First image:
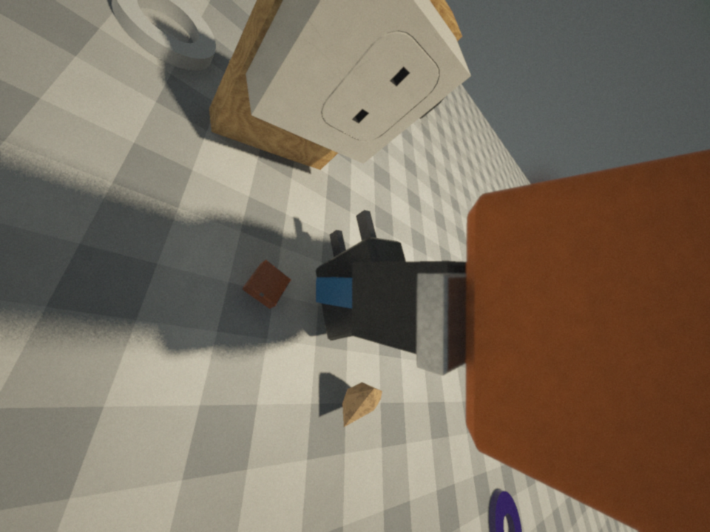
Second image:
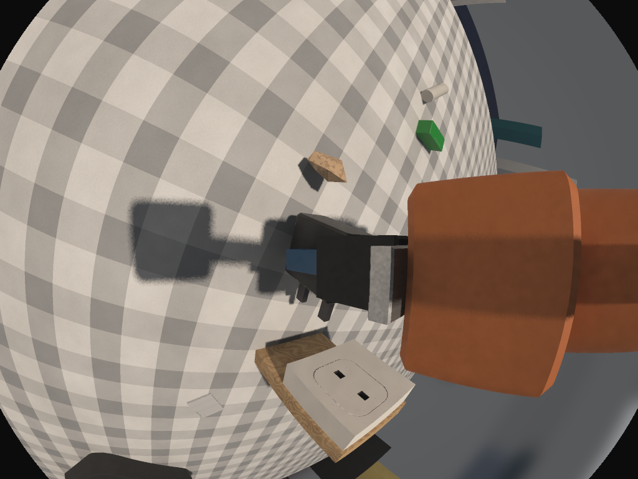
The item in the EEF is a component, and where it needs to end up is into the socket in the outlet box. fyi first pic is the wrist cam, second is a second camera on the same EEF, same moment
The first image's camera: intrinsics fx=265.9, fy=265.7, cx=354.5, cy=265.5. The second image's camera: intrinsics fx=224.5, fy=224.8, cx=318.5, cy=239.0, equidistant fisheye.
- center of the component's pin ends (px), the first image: (348, 222)
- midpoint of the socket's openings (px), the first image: (378, 97)
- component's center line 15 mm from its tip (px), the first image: (354, 250)
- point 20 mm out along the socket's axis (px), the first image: (390, 138)
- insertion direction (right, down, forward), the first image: [-0.20, -0.95, 0.24]
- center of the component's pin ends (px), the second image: (311, 309)
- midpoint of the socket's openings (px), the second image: (351, 384)
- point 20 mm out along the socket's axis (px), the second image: (361, 363)
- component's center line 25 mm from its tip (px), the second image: (321, 273)
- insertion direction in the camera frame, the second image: [-0.22, 0.95, 0.22]
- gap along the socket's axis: 36.1 mm
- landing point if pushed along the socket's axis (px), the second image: (300, 351)
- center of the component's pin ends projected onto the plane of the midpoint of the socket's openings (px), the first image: (335, 162)
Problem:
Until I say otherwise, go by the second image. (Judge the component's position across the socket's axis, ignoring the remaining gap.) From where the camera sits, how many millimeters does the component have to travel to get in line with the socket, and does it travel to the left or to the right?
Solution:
38.9 mm, to the right
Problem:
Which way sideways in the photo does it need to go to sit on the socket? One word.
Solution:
right
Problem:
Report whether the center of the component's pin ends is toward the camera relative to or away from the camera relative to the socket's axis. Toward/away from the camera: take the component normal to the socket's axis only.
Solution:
away
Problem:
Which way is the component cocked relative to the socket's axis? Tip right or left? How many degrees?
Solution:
left, 1°
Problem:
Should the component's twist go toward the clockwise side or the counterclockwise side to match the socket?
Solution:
clockwise
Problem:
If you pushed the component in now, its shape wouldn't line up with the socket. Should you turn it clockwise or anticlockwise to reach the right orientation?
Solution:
Turn it clockwise.
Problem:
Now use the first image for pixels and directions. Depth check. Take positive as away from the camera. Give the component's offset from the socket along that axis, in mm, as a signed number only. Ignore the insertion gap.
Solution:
+32.4
